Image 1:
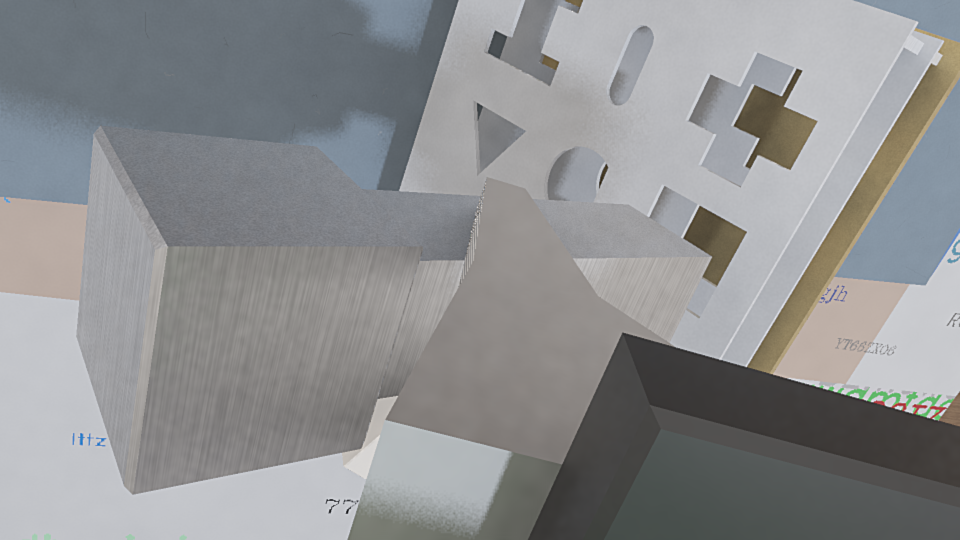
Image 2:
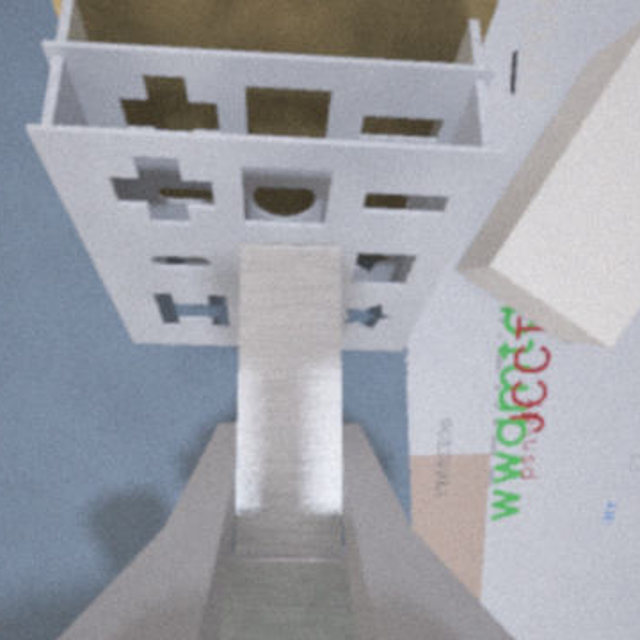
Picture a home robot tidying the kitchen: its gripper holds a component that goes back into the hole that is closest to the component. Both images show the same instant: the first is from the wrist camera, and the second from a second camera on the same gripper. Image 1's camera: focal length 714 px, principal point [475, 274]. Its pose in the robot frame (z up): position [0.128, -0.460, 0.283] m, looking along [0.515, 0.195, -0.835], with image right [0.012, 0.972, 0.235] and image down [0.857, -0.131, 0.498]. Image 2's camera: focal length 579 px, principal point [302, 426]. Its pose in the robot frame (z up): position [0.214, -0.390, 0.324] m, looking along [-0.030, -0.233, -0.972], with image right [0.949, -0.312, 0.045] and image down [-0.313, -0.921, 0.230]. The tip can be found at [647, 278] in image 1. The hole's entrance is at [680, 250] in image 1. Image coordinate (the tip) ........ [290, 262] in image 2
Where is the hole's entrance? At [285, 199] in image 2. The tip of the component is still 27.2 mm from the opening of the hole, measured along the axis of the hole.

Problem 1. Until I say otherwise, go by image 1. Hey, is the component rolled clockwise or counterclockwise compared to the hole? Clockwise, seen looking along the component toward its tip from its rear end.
counterclockwise
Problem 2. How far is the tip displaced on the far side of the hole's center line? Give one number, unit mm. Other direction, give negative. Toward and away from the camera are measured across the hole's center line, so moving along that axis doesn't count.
-3.6
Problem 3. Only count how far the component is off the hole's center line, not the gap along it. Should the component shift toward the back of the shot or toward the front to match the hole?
Toward the back
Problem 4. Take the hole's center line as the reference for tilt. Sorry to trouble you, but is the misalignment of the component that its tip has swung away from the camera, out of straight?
No
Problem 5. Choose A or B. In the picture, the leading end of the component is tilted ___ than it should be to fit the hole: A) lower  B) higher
A
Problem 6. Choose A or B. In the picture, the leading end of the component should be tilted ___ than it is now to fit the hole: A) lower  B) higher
B
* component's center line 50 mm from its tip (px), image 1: [494, 284]
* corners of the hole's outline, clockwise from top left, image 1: [661, 184], [747, 231], [699, 318], [621, 267]
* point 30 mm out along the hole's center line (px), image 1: [625, 260]
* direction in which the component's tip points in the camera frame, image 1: [0.78, -0.02, 0.63]
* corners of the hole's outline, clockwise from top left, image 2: [240, 166], [333, 170], [324, 227], [244, 224]
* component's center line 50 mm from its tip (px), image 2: [289, 428]
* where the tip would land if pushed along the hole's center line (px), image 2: [291, 186]
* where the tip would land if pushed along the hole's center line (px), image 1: [696, 267]
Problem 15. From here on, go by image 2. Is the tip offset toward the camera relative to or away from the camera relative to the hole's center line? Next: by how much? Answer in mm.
toward, 6.2 mm
